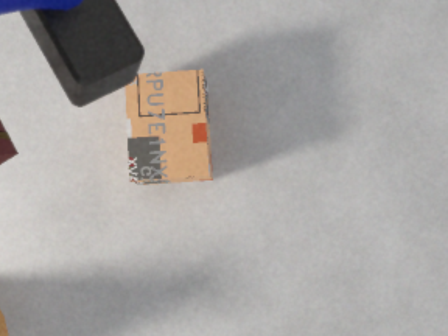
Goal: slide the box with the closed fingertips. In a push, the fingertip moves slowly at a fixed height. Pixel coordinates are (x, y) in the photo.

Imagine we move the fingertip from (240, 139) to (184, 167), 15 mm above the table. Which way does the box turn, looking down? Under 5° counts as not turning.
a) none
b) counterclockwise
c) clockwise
c
